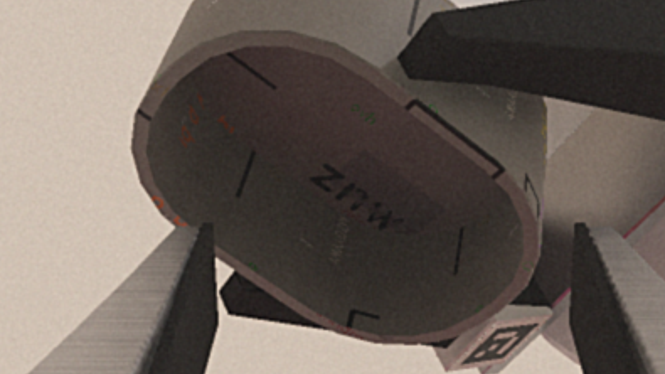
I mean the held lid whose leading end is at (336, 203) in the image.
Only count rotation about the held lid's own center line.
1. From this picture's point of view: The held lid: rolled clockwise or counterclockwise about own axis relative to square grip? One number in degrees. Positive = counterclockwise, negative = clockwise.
-8
